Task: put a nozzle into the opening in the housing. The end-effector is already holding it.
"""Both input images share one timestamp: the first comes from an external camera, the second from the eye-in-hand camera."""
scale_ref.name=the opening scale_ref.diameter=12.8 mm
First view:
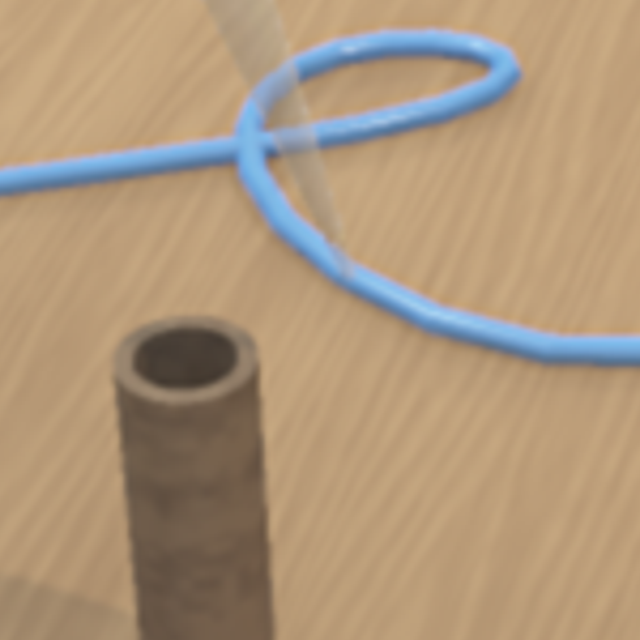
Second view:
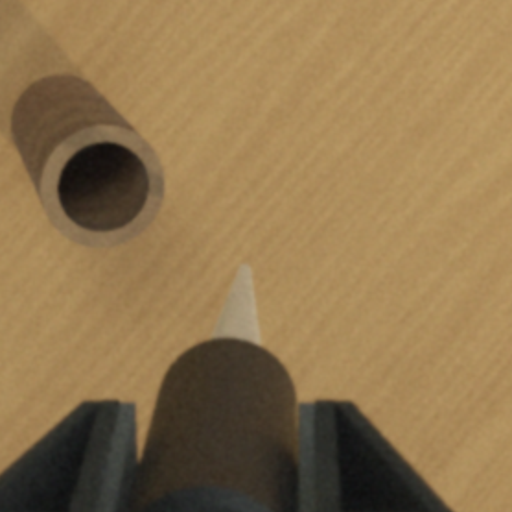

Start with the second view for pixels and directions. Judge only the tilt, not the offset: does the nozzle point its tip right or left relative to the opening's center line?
right
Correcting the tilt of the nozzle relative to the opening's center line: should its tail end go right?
yes
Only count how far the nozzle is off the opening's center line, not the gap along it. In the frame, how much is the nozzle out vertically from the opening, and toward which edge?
9.7 mm, toward the bottom edge
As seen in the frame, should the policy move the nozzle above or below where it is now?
Above
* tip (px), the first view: (348, 274)
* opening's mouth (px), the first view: (185, 358)
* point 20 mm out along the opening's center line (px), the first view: (174, 216)
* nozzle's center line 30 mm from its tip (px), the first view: (269, 73)
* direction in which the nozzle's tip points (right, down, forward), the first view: [0.36, 0.67, 0.65]
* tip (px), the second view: (244, 269)
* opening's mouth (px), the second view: (103, 187)
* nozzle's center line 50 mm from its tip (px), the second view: (227, 405)
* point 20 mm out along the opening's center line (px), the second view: (126, 221)
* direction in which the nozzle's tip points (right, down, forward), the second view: [0.00, -0.12, 0.99]
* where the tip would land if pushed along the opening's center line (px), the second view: (223, 246)
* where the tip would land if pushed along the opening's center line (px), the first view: (351, 361)
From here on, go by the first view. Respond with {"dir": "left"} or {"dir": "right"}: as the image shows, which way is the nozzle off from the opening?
{"dir": "right"}
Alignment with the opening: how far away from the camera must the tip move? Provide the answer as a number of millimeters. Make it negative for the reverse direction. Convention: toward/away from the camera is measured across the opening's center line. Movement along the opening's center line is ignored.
+2.7
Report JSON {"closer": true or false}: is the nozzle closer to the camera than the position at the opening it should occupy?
{"closer": true}
